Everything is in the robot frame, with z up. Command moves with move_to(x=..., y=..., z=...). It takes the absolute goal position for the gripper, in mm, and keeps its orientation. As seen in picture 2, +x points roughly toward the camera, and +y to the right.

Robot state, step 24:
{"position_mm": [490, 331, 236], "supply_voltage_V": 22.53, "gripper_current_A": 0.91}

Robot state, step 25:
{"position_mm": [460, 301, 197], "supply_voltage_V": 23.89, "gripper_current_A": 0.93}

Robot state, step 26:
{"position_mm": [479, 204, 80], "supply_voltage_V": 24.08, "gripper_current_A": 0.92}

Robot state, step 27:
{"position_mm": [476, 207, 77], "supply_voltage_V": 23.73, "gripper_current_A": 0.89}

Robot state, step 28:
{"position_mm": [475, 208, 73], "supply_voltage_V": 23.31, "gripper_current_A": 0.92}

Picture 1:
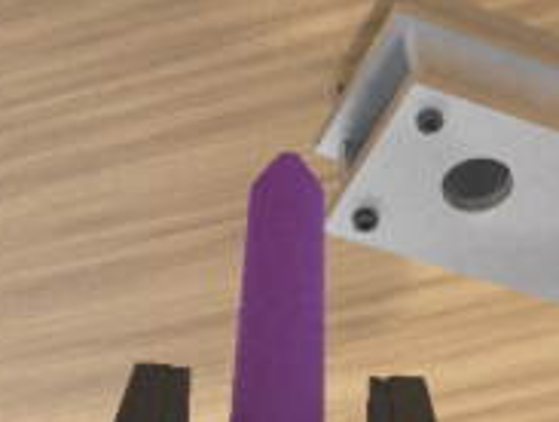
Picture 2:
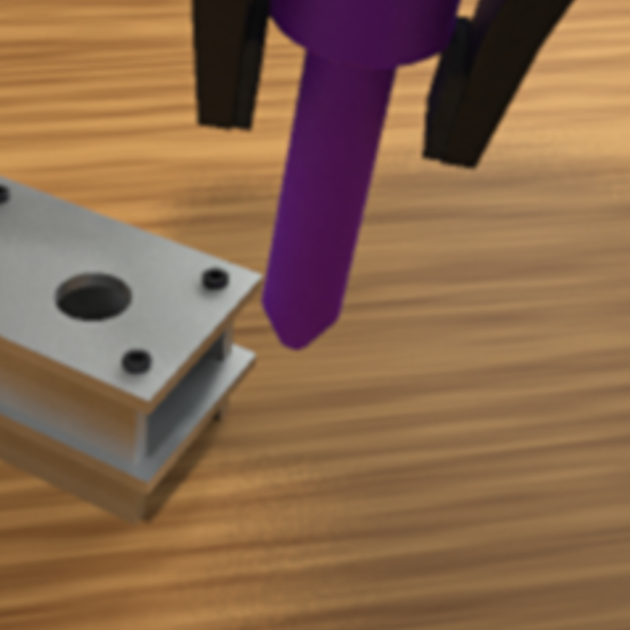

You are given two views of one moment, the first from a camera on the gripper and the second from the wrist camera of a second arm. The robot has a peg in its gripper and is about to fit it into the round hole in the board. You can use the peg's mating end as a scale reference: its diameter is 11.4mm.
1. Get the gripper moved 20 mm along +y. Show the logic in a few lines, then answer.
Now at [475, 208, 73]
Move by [0, 20, 0]
x: 475 + 0 = 475
y: 208 + 20 = 228
z: 73 + 0 = 73
Final answer: move_to(x=475, y=228, z=73)

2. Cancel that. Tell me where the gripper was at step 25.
[460, 301, 197]

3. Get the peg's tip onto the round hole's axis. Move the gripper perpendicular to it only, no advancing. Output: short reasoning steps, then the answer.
Now at [475, 208, 73]
Move by [-11, -31, 0]
x: 475 - 11 = 464
y: 208 - 31 = 177
z: 73 + 0 = 73
Final answer: move_to(x=464, y=177, z=73)
